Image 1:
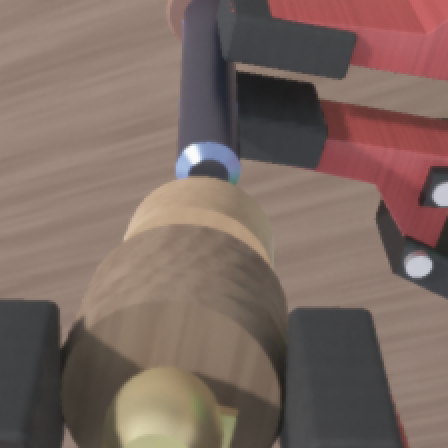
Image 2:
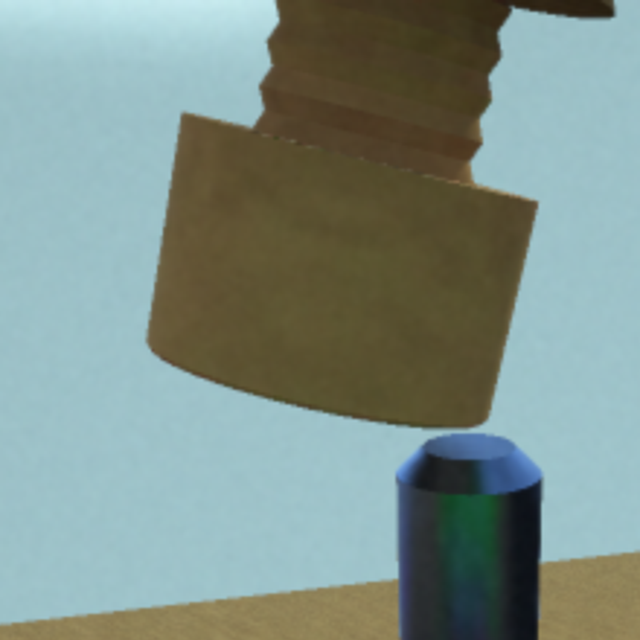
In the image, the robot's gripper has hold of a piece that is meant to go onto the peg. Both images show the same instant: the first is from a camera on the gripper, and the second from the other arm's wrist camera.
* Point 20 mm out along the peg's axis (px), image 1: (208, 266)
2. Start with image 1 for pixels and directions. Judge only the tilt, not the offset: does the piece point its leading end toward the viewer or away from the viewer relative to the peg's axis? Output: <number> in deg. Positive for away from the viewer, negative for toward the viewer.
14
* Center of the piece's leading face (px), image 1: (200, 246)
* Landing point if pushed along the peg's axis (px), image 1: (200, 229)
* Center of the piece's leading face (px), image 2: (320, 382)
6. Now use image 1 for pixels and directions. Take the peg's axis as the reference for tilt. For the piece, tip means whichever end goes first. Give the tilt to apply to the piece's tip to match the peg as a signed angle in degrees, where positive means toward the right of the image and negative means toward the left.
-4°
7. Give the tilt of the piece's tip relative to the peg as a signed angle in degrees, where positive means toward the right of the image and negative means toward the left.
+4°
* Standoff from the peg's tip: 3.9 mm
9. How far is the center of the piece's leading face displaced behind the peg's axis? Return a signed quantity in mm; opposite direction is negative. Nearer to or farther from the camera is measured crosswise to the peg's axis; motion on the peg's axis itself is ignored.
8.6
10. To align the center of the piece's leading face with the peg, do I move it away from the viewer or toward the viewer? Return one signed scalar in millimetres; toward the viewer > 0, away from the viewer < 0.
8.6
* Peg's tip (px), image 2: (469, 446)
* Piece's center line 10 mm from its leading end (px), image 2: (354, 204)
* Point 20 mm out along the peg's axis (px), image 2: (470, 82)
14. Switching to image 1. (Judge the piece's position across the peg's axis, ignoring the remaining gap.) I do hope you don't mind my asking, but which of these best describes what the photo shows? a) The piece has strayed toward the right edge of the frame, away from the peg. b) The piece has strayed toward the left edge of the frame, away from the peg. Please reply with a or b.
b
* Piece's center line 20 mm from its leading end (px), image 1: (187, 310)
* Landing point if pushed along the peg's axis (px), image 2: (322, 448)
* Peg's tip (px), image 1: (208, 176)
